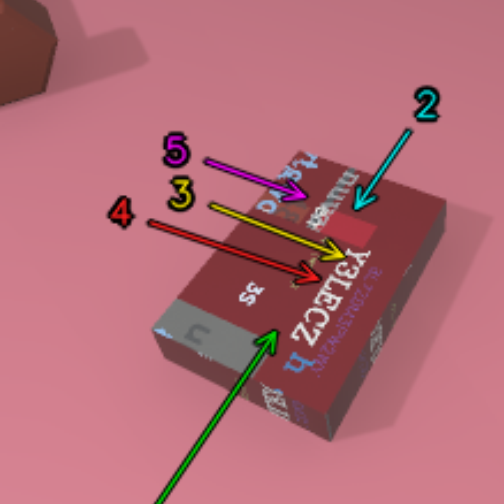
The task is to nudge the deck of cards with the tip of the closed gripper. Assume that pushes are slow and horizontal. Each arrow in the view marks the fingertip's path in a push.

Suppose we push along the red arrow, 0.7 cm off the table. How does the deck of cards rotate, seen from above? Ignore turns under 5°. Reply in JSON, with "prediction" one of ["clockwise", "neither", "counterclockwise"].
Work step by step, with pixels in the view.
The push goes from [150, 222] to [317, 278].
In the view, it goes mostly right.
The center of mass is at [312, 274].
The push's line passes through the center of mass.
Pushing right, through the center of mass, slides it with almost no turn.
Answer: {"prediction": "neither"}
